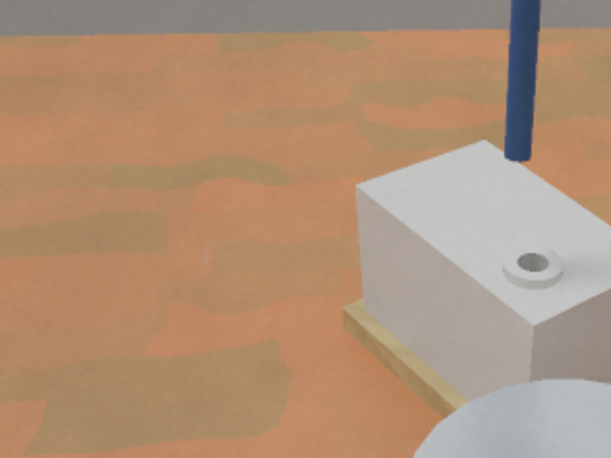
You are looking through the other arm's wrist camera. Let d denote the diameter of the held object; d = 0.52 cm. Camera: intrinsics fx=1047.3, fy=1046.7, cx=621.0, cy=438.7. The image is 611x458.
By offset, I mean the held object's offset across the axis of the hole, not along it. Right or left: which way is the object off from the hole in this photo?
It's off to the left.

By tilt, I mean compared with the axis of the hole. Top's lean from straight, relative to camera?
3° away from the camera.

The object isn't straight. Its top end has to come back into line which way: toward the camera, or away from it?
toward

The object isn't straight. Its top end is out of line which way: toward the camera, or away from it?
away
